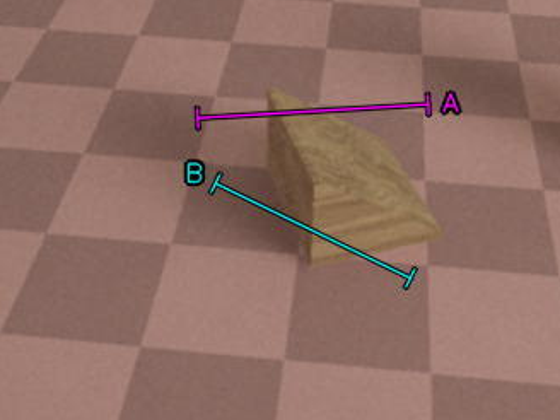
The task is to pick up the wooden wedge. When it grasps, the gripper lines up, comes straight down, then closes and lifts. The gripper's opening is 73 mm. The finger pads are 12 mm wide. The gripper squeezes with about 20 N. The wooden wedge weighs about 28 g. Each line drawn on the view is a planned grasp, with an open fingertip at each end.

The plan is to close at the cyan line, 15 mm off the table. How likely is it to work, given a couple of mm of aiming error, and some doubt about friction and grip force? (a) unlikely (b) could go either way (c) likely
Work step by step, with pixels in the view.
Open fingertips: (215, 183) and (410, 278)
Way in: clear.
The fingers overlap it by 21 mm from their tips.
They meet a corner or a slope.
That's too steep for friction to hold.
Answer: a
